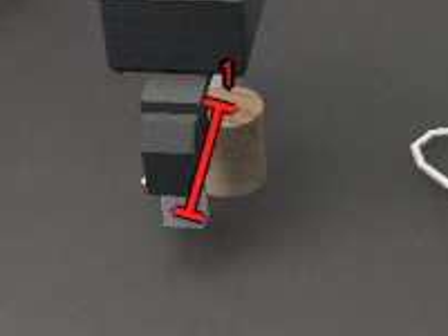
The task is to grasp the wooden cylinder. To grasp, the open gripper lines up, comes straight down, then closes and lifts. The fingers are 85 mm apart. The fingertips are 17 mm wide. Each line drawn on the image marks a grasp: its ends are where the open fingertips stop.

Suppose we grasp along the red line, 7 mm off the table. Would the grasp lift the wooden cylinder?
Yes.
